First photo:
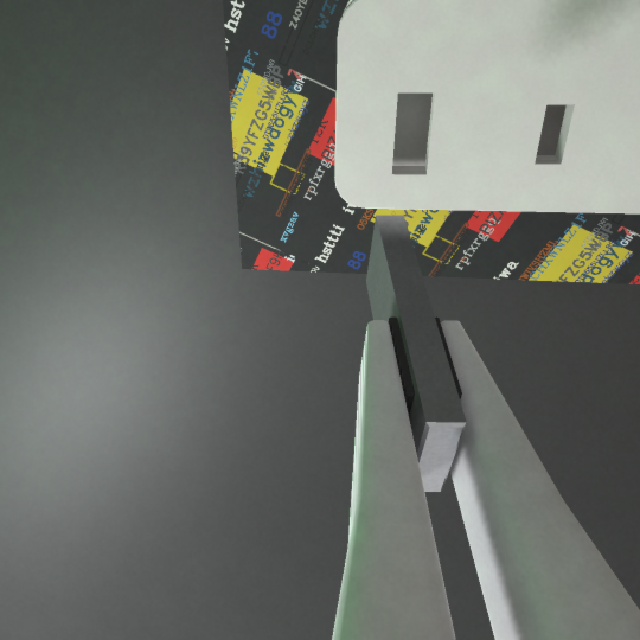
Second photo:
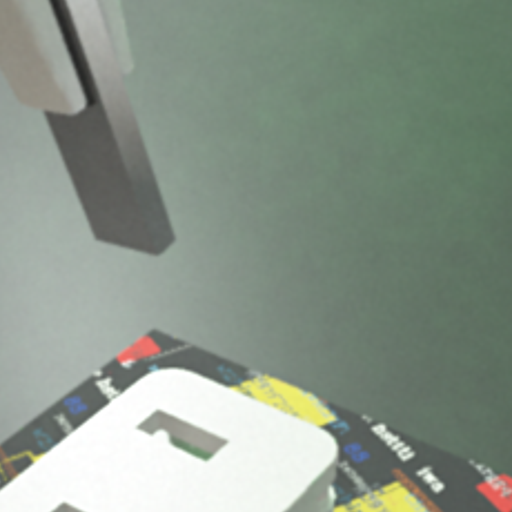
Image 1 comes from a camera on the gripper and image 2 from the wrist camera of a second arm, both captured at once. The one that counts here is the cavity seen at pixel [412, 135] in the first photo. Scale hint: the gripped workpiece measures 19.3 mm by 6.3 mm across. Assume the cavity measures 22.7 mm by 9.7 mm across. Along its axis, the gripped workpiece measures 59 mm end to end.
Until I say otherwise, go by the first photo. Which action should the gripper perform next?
Swing the gripped workpiece's back end 8° left and 10° closer to the camera, pivoting on its tip. Turn it 3° counterclockwise, as seen from its back end. Shift the gripped workpiece 9 mm right and 13 mm closer to the camera. Then push it straight in.
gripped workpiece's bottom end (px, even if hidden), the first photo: [383, 248]
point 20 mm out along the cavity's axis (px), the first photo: [415, 159]
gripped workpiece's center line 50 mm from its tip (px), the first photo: [424, 416]
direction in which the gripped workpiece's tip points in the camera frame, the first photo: [0.02, -0.68, 0.74]
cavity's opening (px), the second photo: [181, 434]
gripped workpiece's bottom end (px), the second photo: [135, 241]
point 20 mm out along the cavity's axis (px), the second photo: [174, 365]
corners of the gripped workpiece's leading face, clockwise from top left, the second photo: [99, 240], [114, 228], [173, 243], [158, 256]
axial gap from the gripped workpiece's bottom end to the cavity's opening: 43 mm
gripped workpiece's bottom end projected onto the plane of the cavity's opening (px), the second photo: [155, 399]
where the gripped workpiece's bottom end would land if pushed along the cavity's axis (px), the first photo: [383, 182]
